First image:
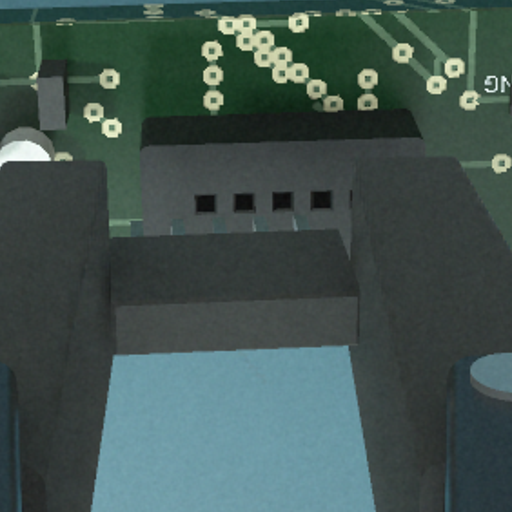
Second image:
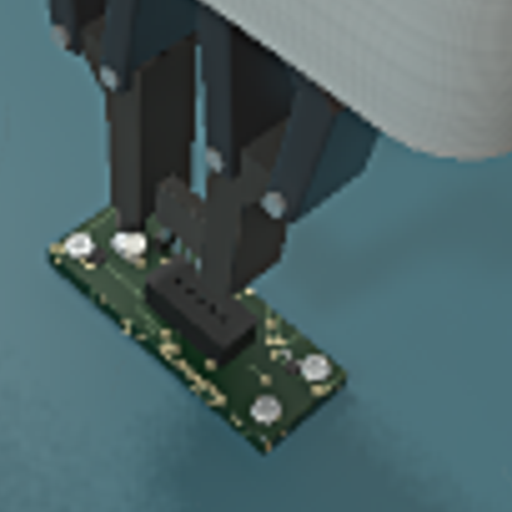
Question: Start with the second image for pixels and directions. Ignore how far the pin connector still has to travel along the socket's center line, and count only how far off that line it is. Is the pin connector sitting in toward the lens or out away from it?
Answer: out

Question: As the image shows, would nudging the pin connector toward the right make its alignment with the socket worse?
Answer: No

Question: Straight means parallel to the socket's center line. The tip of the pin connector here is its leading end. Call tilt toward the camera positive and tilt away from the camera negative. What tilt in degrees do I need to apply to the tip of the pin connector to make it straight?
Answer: +2°

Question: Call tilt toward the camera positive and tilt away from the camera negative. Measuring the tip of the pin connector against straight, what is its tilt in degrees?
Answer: -2°

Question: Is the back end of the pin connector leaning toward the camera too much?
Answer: Yes

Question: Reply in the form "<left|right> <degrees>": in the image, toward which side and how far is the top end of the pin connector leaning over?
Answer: right 2
